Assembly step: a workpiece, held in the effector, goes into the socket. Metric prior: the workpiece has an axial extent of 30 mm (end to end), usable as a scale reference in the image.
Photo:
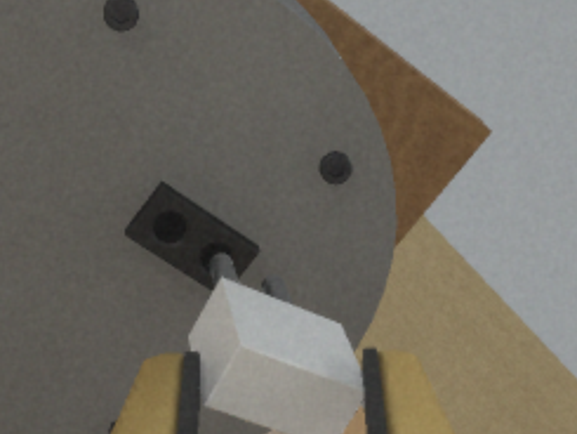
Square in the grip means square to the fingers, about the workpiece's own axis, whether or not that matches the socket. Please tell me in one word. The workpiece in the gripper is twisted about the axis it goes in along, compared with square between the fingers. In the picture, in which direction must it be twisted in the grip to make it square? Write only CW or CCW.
CCW
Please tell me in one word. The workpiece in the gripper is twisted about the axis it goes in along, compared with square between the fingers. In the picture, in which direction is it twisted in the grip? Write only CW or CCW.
CW
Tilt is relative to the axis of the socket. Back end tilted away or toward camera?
away
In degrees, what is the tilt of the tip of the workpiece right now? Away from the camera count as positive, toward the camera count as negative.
-4°
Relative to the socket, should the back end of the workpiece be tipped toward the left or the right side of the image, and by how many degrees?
Toward the left side, 3 degrees
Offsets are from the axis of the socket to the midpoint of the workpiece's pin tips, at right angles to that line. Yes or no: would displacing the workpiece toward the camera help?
Yes
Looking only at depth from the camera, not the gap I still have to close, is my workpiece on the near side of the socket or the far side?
It's on the far side.
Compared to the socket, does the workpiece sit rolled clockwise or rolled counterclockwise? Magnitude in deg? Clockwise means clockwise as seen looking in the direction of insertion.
10° counterclockwise
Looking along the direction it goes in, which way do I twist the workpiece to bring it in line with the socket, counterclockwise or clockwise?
Twist it 10° clockwise.
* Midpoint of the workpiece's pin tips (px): (247, 274)
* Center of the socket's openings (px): (193, 244)
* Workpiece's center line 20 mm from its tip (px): (272, 352)
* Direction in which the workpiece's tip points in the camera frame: [-0.19, -0.51, 0.84]
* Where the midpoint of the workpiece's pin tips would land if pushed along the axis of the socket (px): (241, 250)
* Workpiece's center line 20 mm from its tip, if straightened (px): (263, 342)
